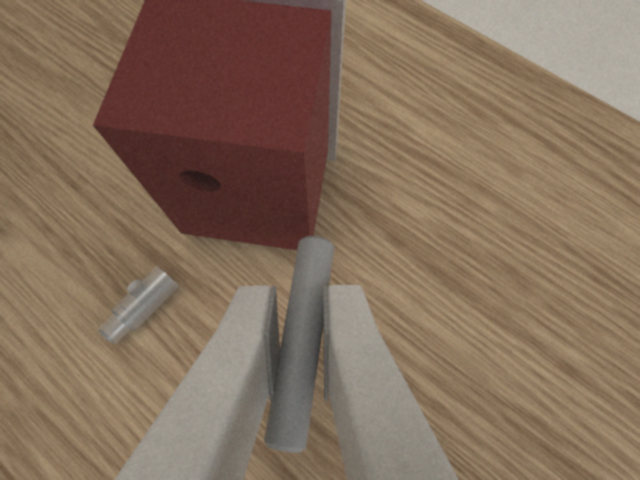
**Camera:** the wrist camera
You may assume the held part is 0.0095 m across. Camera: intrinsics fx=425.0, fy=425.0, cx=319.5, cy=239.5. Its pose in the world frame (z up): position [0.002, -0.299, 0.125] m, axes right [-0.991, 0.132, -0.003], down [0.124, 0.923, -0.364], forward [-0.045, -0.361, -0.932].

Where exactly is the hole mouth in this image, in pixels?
(200, 181)
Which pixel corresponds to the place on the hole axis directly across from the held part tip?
(191, 213)
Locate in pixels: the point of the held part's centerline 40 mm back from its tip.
(291, 403)
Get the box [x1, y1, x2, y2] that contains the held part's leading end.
[303, 235, 330, 246]
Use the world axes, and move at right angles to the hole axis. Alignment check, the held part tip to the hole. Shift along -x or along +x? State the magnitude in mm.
+x, 31 mm
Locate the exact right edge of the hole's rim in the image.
(221, 186)
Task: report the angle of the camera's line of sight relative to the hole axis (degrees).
65°
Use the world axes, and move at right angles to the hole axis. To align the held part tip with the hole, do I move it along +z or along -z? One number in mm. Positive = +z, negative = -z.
7
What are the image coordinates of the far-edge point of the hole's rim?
(200, 190)
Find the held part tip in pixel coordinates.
(317, 241)
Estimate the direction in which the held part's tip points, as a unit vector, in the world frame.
[-0.27, -0.96, 0.00]
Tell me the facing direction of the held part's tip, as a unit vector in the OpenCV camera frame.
[0.14, -0.92, 0.36]
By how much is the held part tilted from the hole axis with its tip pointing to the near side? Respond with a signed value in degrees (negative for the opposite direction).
0
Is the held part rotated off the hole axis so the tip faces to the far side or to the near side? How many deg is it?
0°
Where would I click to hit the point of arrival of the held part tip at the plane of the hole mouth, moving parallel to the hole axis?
(322, 210)
